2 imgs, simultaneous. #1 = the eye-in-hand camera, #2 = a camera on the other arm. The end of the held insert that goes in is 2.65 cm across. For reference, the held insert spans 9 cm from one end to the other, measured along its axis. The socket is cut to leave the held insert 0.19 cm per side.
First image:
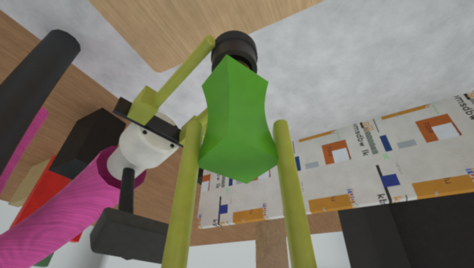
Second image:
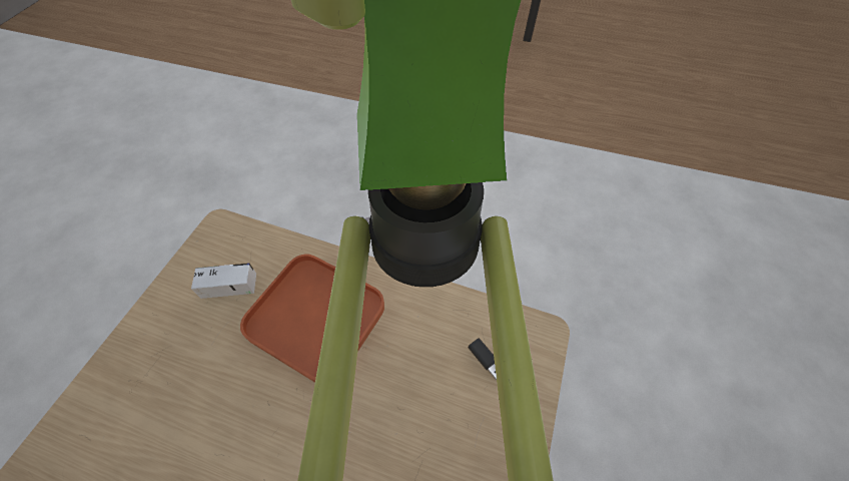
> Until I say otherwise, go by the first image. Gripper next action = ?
It's lined up and straight, so slide it straight in.
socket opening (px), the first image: x=234, y=71
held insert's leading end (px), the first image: x=234, y=71
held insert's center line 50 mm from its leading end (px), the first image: x=236, y=114
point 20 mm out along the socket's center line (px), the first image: x=234, y=85
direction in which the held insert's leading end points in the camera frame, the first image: [-0.04, -0.77, 0.64]
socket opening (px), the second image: x=426, y=187
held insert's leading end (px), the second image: x=425, y=184
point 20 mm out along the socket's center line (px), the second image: x=426, y=139
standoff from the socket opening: 1.5 mm
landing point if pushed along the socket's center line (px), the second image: x=425, y=187
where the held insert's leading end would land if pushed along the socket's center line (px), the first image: x=234, y=70
